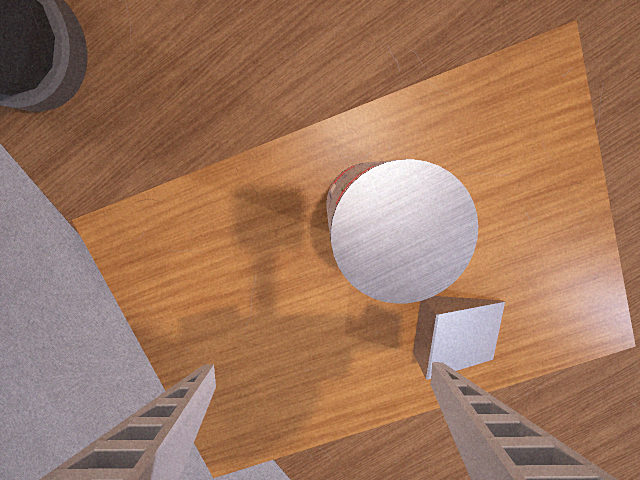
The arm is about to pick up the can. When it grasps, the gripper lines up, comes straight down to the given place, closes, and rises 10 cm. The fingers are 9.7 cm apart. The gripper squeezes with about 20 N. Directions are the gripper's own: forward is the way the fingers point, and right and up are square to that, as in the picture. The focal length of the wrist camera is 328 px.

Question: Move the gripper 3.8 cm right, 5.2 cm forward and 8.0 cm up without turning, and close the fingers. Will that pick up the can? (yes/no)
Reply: yes

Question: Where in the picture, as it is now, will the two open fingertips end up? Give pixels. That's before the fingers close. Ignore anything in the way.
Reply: [300, 186] and [478, 184]

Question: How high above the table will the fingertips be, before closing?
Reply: 8.5 cm

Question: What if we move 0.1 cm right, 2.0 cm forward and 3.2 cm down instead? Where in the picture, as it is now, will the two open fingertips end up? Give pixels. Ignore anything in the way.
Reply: [233, 405] and [416, 404]

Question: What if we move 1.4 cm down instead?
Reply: [217, 403] and [429, 401]

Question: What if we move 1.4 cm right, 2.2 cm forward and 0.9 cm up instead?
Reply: [254, 332] and [446, 330]

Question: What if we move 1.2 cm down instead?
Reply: [217, 398] and [429, 397]

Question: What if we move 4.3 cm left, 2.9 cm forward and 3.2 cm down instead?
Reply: [159, 394] and [332, 393]

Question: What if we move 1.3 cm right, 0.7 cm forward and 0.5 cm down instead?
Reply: [248, 374] and [454, 372]

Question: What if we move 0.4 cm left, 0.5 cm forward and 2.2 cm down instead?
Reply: [213, 410] and [416, 408]
